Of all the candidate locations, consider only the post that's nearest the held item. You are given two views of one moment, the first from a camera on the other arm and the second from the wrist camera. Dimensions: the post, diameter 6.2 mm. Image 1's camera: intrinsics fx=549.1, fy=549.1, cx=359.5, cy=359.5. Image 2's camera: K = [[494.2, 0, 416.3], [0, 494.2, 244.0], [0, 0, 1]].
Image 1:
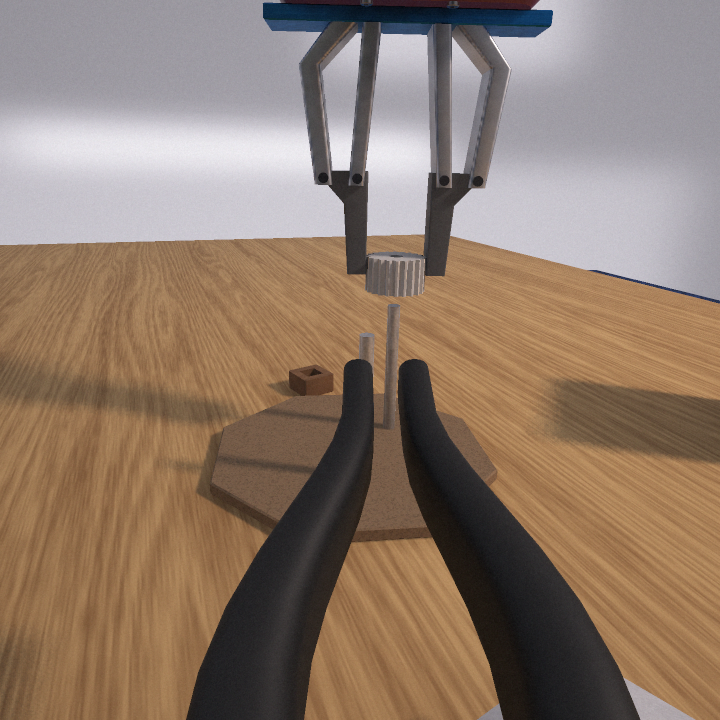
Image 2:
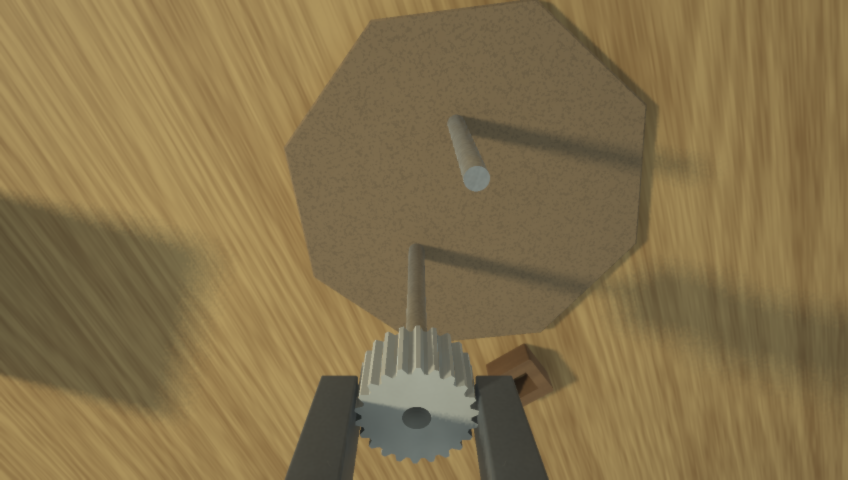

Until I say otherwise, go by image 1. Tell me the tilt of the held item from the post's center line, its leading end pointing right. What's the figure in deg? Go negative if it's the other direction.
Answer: 0
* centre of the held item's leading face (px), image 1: (394, 290)
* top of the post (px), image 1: (394, 305)
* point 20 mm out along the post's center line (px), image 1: (395, 265)
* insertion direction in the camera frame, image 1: [-0.02, 0.94, 0.34]
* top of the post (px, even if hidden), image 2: (416, 353)
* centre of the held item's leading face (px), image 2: (416, 371)
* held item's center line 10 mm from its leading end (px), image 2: (416, 398)
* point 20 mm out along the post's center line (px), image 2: (416, 405)
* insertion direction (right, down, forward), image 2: [0.00, -0.42, 0.91]
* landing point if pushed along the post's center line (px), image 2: (416, 353)
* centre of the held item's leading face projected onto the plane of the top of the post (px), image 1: (393, 305)

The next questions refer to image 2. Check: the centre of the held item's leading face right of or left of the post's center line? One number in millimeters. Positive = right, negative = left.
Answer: 0.1

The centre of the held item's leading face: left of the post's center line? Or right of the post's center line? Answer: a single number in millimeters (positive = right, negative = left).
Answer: 0.1
